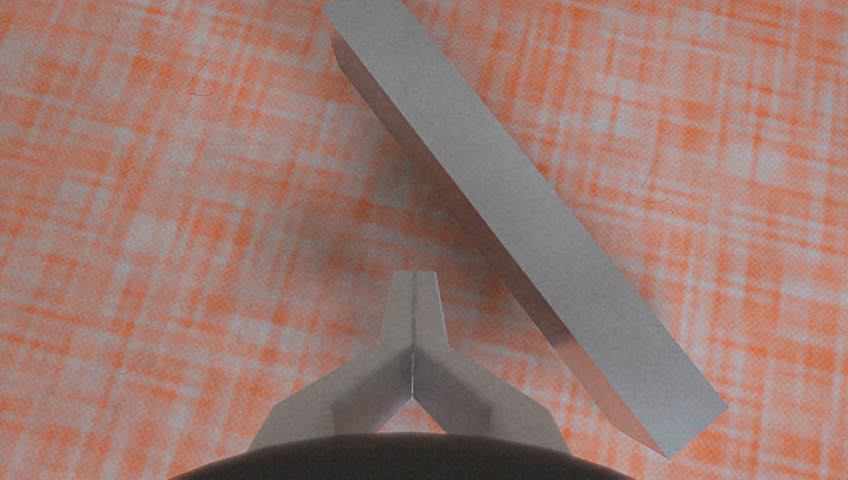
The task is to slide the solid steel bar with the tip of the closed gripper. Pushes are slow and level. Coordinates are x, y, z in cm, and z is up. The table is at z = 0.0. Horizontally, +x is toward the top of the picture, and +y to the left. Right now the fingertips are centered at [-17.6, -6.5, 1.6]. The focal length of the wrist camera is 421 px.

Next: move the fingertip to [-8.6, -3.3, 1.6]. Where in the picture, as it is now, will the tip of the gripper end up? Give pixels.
[312, 0]

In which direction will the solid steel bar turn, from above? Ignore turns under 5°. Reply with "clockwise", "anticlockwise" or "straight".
straight
